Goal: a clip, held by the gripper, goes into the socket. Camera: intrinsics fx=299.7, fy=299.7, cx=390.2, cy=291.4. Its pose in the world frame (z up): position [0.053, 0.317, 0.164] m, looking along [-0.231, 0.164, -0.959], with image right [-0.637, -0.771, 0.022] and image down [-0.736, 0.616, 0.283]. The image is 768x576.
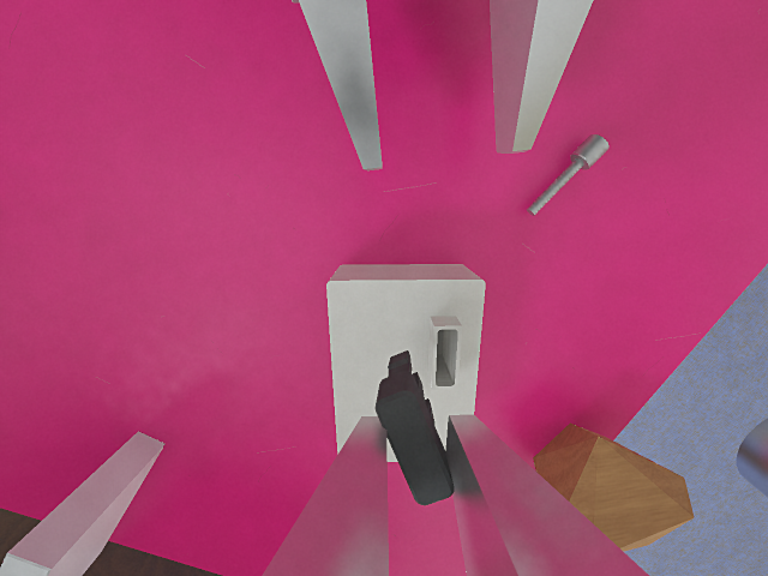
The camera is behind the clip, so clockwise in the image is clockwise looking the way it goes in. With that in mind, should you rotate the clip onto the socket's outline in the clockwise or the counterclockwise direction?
Rotate it in the clockwise direction.
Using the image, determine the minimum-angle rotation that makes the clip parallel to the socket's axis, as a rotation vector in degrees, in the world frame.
[-4, -10, 0]
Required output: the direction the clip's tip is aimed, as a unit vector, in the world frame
[-0.18, 0.07, -0.98]
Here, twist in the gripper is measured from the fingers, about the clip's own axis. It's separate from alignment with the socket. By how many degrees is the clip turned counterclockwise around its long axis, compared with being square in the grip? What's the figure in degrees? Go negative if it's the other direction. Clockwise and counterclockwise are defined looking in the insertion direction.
22
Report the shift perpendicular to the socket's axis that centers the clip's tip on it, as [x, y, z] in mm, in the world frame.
[-8.7, -14.5, 0.0]
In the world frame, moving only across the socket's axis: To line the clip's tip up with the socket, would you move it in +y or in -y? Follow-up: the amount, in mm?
-y, 15 mm
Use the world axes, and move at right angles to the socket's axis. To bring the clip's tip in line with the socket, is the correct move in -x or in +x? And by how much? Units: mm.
-x, 9 mm
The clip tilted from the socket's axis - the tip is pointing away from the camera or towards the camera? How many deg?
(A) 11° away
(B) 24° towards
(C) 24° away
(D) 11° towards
A
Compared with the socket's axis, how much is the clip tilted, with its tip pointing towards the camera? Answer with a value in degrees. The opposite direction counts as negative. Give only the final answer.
-11
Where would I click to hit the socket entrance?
(446, 358)
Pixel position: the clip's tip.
(410, 380)
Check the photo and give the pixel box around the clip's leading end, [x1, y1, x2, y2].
[389, 349, 431, 411]
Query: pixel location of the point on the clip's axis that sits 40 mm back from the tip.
(414, 440)
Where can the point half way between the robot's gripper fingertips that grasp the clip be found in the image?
(416, 434)
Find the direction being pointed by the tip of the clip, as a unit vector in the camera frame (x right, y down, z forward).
[0.04, -0.10, 0.99]
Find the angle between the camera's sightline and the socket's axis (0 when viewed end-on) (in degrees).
31°
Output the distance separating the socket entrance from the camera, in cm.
13.7 cm
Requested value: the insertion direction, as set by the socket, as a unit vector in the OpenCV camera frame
[-0.02, -0.28, 0.96]
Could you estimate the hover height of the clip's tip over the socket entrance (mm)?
13 mm
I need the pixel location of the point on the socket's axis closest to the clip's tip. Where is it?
(452, 374)
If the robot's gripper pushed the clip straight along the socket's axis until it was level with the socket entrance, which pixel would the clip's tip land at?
(408, 364)
